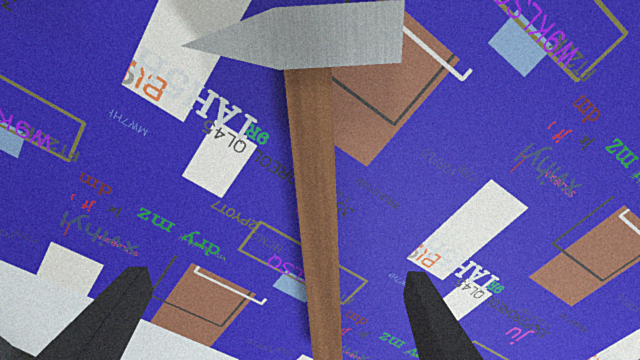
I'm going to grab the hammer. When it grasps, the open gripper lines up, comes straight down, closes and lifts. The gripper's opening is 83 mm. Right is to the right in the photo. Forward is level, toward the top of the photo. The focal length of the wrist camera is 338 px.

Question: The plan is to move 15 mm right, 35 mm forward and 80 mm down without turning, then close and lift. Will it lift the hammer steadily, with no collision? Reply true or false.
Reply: true
